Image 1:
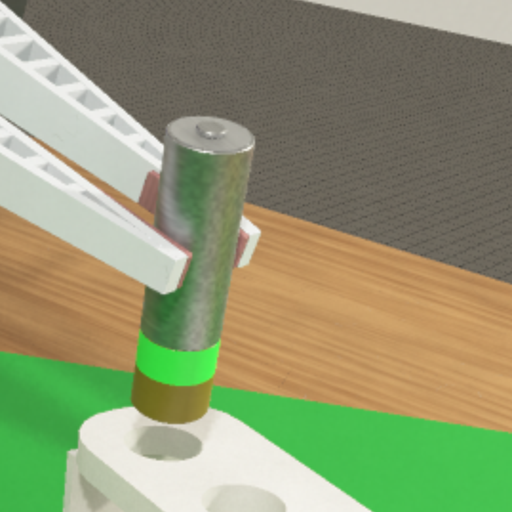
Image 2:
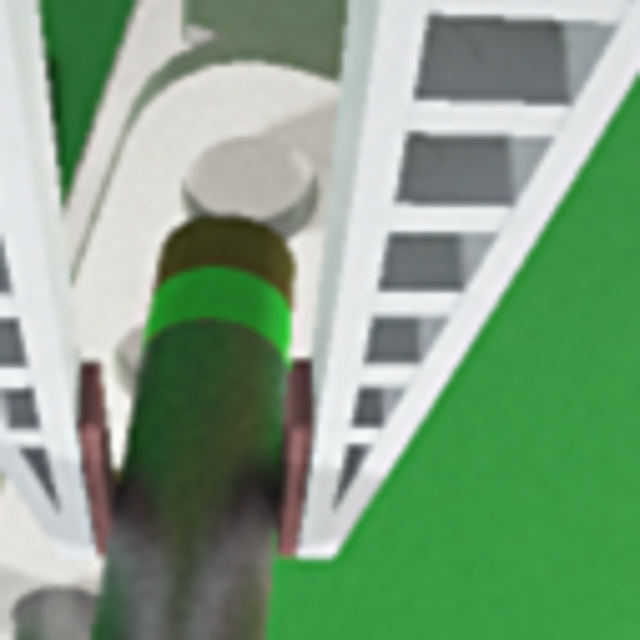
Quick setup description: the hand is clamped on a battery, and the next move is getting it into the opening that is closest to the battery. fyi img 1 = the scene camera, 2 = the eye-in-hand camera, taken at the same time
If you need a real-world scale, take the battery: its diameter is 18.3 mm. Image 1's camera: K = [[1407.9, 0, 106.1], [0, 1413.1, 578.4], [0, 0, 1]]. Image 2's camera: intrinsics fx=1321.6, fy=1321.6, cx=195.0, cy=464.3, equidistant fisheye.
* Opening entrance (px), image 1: (163, 443)
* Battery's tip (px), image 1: (169, 403)
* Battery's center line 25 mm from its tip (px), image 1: (184, 307)
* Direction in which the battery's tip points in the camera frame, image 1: [-0.10, 0.76, 0.64]
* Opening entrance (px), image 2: (249, 195)
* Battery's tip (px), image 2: (227, 263)
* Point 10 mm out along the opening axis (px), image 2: (252, 236)
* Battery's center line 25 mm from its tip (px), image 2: (209, 406)
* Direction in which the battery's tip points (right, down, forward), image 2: [0.10, -0.78, 0.62]
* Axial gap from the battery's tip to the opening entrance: 12.3 mm
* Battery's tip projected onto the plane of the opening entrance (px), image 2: (225, 211)
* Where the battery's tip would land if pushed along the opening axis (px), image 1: (163, 450)

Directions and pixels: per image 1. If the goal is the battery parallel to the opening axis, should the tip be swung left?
No

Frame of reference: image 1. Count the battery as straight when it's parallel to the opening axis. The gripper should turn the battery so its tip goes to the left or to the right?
So the tip goes to the right.

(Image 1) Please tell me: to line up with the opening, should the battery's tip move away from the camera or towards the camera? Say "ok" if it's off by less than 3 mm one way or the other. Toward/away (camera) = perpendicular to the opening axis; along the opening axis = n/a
Away

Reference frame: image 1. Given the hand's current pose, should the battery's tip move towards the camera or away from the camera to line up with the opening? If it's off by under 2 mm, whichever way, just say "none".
Away

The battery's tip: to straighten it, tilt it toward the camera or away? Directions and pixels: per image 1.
Toward, by 9°.

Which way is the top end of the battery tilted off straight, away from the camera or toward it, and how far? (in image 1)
Toward the camera, 9 degrees

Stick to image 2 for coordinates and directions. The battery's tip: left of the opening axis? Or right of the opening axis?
Left
